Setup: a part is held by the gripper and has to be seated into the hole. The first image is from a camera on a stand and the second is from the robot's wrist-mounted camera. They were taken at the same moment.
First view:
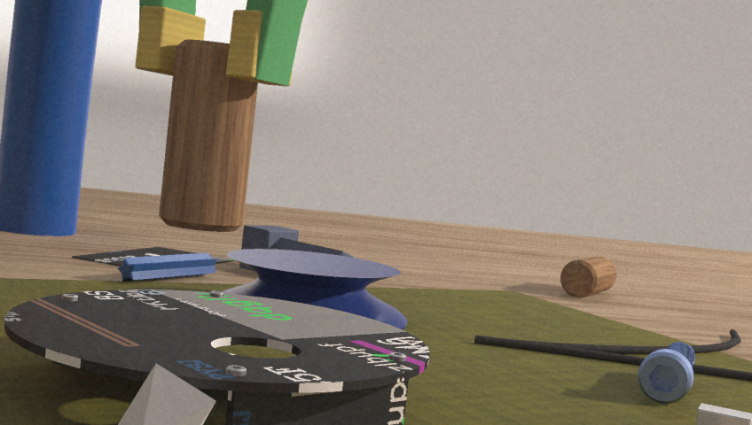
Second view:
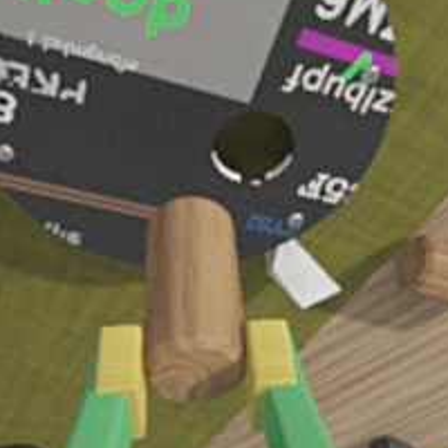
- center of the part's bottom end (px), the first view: (200, 226)
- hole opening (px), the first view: (256, 347)
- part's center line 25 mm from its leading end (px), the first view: (209, 138)
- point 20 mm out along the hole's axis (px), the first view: (264, 276)
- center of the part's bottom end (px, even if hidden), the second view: (190, 227)
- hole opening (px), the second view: (253, 147)
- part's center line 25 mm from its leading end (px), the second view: (192, 292)
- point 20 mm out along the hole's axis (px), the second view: (260, 187)
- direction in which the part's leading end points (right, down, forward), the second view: [-0.08, -0.71, 0.70]
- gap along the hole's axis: 30.9 mm
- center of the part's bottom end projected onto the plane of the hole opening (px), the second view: (187, 162)
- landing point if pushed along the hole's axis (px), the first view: (189, 335)

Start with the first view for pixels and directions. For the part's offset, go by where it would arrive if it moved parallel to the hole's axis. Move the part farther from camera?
No

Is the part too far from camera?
Yes
